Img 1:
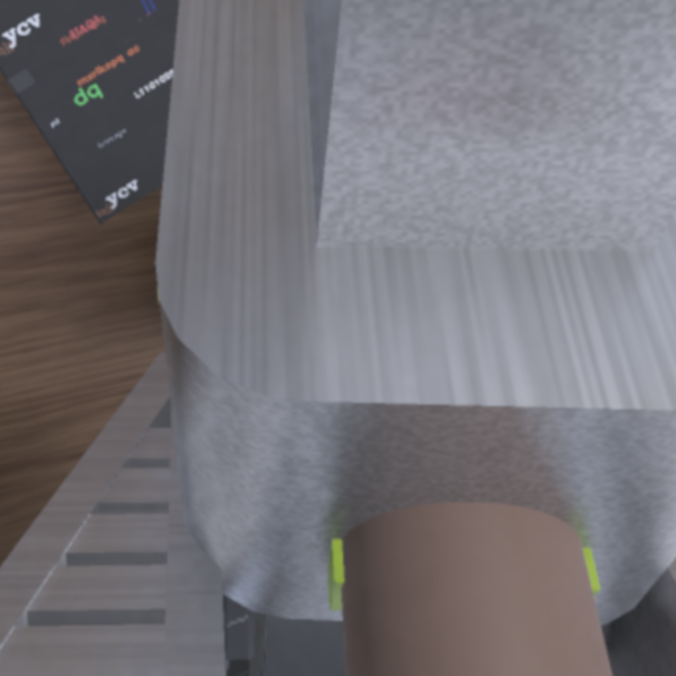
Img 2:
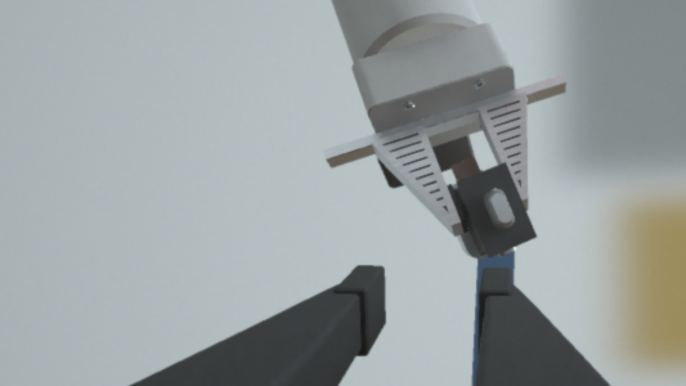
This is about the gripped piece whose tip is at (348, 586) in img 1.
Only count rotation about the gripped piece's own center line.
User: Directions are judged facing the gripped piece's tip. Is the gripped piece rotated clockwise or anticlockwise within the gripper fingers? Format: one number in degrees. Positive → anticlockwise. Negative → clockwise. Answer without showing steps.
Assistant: 3
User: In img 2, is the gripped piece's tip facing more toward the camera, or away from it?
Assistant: toward
